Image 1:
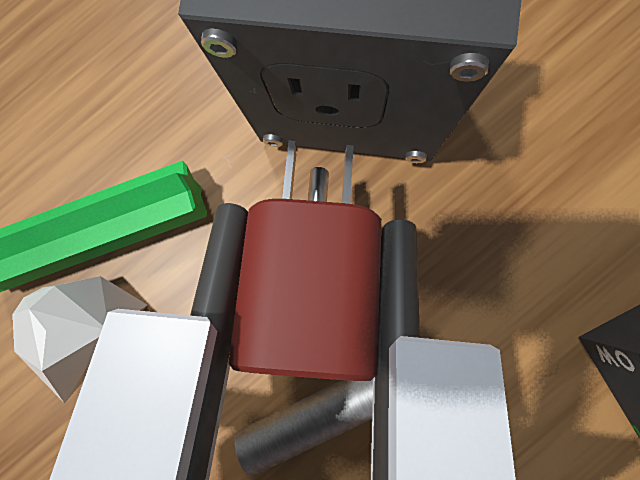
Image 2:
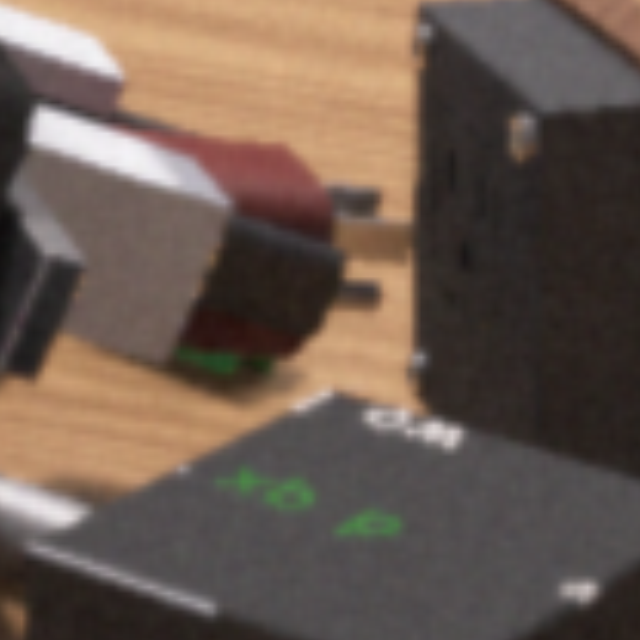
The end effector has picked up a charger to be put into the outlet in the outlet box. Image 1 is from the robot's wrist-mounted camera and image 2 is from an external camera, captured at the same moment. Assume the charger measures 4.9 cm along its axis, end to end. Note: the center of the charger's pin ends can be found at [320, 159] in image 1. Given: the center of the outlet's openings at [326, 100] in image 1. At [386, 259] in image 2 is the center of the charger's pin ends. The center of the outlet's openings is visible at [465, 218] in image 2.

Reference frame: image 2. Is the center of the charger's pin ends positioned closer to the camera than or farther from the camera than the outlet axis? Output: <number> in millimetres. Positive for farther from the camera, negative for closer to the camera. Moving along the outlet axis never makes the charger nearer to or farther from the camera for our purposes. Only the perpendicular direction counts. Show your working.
Image 2: tip at [386, 259], outlet at [465, 218]
Image 1: tip at [320, 159], outlet at [326, 100]
Let g be the gap along the axis, d the offset away from image 2's camera, and s the offset downward in image 2
s ≈ 4.9 mm
In image 2 it looks 12.2 mm out along the axis: 0.95 g + 0.33 d = 12.2
In image 1 it looks 0.6 mm across the axis (right is positive): -0.89 d + 0.46 s = 0.6
Solving: g = 12.2 mm, d = 1.9 mm
=> 1.9

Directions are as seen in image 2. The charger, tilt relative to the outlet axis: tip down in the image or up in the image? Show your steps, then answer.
Tip at [386, 259]
10 mm back along its center line: [325, 254]
If it were straight, that would be at [322, 265]
The difference has a component of 10.9 px up in the image
At about 6.99 px/mm, that's 10.9 / 6.99 = 1.6 mm
Its back end leans asin(1.6 / 10) = 9° that way, so its tip points down in the image
=> Down

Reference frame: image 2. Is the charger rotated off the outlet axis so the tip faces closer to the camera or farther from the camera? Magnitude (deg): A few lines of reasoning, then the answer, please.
If it were straight, the charger would be seen about 72° from end-on
It's seen about 64° from end-on
Its back end leans 72 - 64 = 8° closer to the camera, so its tip points farther from the camera
=> Farther, 8°

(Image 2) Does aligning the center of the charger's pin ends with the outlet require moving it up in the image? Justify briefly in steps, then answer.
Tip at [386, 259], outlet at [465, 218]
Gap along the axis ≈ 12.2 mm
Pushed straight in, it lands at [464, 252]
Its miss has a component of 33.7 px down in the image
Scale that way ≈ 6.92 px/mm
Offset = 33.7 / 6.92 = 4.9 mm
=> Yes

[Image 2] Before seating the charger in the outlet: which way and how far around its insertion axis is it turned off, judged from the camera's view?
clockwise 4°
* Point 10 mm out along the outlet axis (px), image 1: [320, 143]
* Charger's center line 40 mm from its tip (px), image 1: [306, 330]
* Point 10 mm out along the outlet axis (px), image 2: [401, 224]
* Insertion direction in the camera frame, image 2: [0.96, -0.03, 0.27]
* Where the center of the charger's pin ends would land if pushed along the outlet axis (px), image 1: [327, 109]

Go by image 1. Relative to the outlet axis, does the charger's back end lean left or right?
Right

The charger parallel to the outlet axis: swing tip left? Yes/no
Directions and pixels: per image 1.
No
